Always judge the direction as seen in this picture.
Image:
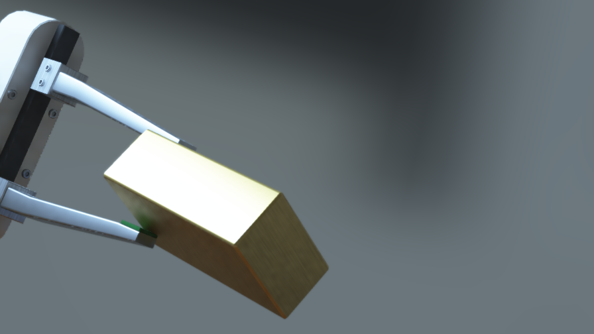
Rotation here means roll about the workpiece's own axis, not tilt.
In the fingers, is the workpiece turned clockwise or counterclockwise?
Clockwise
